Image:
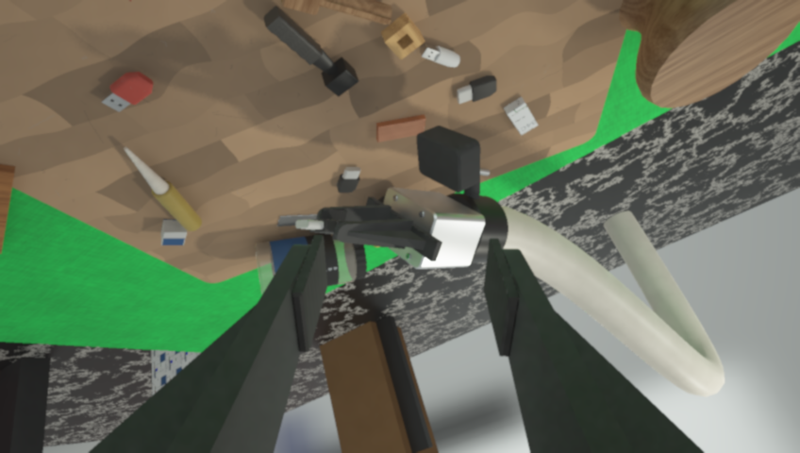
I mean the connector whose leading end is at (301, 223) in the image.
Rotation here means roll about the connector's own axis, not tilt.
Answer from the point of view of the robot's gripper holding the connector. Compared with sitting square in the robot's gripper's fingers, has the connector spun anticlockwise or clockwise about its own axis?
clockwise
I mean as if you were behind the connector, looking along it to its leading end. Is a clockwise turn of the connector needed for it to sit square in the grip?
no
